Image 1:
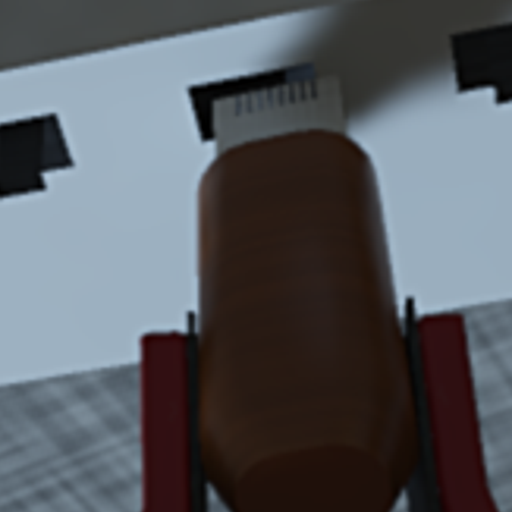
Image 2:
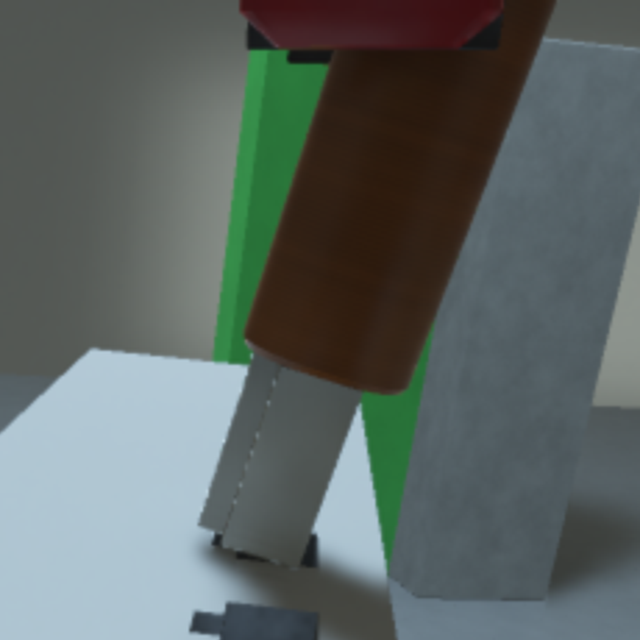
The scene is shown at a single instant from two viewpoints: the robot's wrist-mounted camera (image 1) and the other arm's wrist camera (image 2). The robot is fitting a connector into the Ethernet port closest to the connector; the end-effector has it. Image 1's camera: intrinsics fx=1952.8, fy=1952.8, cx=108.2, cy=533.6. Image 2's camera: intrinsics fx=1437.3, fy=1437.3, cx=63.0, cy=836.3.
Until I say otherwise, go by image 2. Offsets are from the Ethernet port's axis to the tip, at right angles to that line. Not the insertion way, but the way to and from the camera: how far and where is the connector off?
2.1 mm too close to the camera
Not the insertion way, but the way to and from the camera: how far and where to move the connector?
2.1 mm farther from the camera
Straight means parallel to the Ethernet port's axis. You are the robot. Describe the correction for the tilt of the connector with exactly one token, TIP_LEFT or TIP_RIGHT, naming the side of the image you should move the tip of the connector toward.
TIP_RIGHT
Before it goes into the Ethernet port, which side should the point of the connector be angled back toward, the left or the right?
It should be angled back toward the right.
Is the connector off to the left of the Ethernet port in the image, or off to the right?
It's off to the left.
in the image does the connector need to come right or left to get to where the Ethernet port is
right
